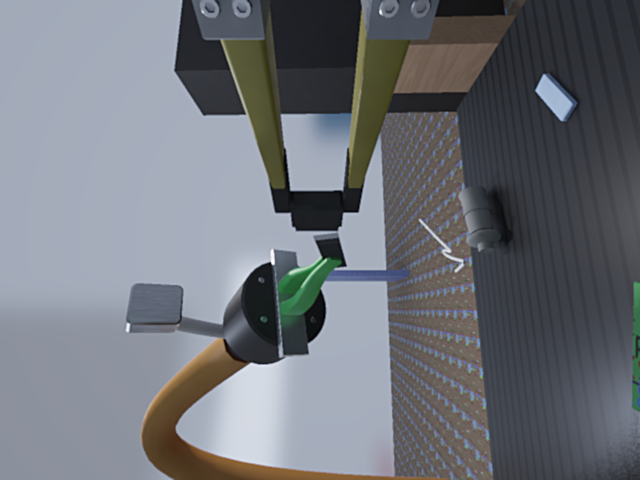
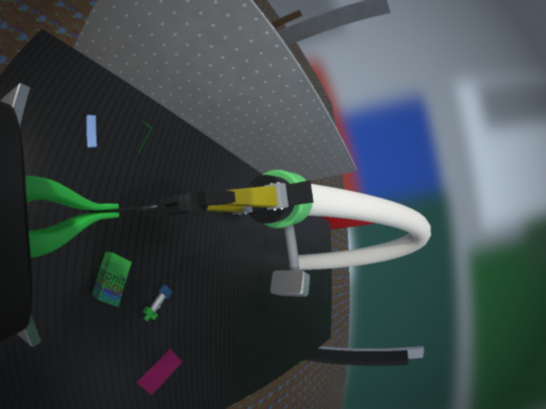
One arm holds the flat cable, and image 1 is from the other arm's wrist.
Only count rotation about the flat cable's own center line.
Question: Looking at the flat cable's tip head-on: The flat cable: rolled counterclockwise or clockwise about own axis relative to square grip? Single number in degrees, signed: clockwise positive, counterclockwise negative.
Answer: 7
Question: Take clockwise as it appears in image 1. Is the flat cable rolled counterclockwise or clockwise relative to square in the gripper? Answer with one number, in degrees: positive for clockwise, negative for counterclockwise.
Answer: 7
